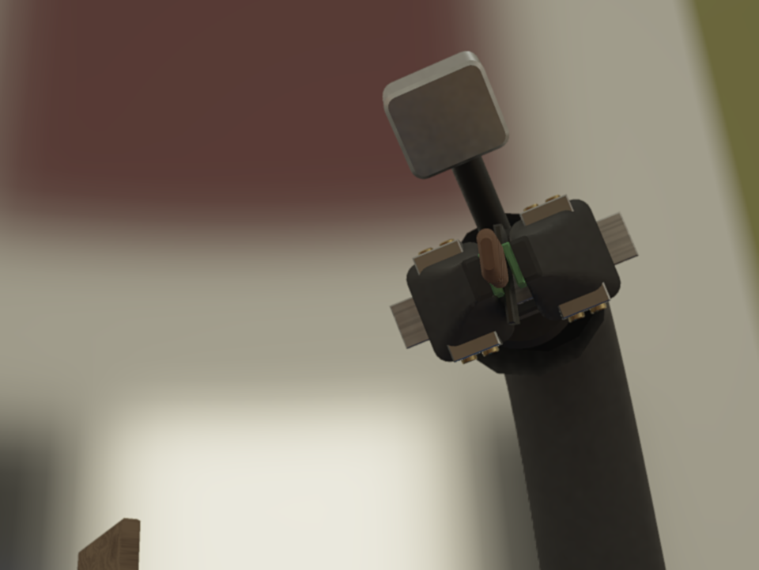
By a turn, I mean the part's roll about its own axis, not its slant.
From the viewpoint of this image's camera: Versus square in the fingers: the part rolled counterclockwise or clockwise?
Clockwise
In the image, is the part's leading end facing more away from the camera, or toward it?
Toward
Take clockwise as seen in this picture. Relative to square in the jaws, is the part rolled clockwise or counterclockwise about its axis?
Clockwise
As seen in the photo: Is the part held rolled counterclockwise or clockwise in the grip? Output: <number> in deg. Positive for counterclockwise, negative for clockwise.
-13.9
